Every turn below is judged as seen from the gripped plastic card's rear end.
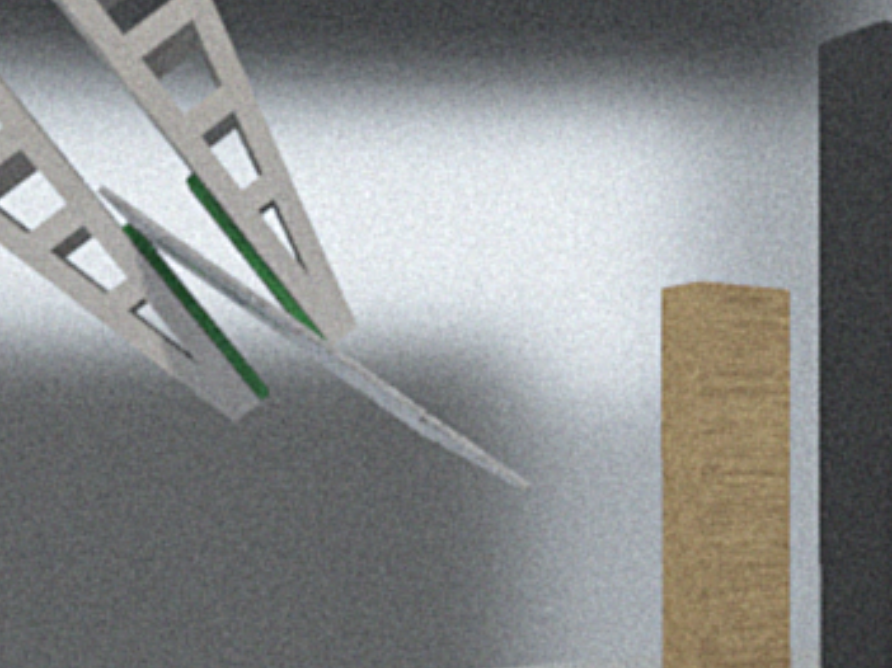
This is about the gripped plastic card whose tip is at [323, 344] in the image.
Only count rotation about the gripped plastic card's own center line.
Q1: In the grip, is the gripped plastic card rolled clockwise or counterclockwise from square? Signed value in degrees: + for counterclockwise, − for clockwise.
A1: -17
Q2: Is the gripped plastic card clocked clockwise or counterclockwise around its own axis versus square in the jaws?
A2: clockwise
